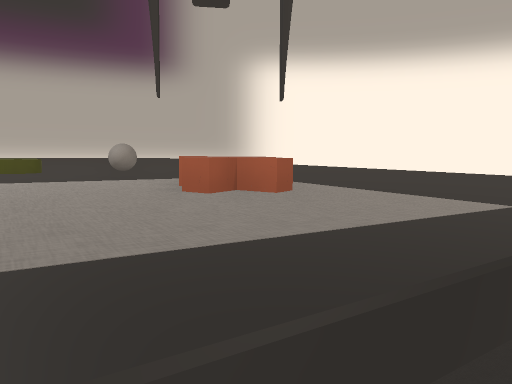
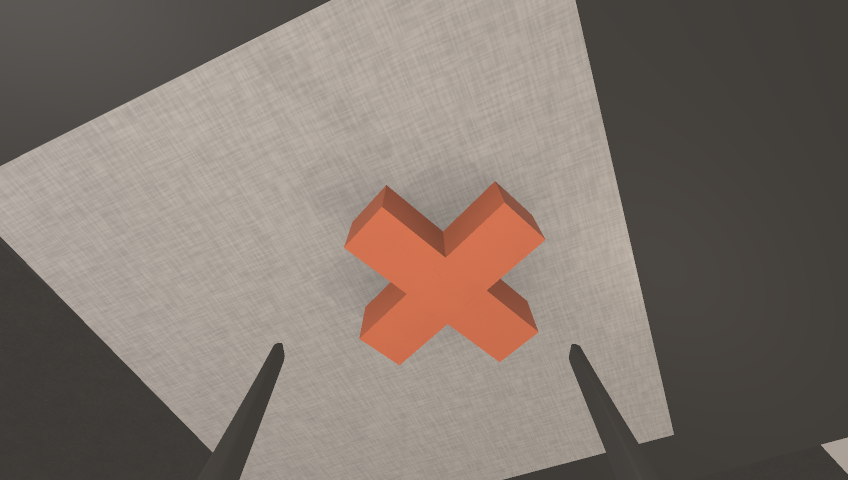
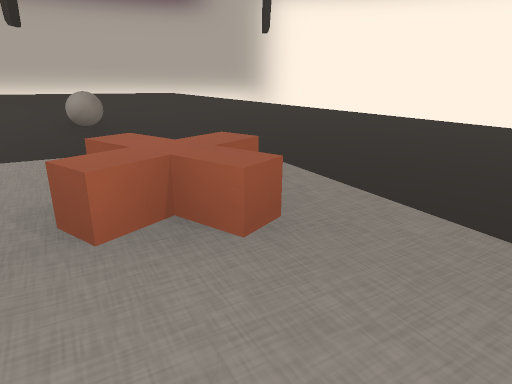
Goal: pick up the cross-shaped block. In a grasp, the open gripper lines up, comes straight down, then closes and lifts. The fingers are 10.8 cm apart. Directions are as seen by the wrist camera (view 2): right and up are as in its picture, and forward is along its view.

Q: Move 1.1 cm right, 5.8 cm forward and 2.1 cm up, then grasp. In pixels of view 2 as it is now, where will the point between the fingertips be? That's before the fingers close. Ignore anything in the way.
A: [447, 279]

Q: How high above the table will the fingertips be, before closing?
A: 1.8 cm

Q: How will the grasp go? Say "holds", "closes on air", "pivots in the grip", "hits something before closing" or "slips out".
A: holds

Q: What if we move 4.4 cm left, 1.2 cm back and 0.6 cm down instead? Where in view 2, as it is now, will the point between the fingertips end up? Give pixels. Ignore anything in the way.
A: [302, 376]

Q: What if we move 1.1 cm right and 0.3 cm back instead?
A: [458, 352]

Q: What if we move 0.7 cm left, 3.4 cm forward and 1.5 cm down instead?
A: [410, 365]

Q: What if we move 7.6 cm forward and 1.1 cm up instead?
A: [426, 295]

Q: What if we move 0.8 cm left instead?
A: [406, 350]

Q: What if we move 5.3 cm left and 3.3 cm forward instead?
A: [309, 331]
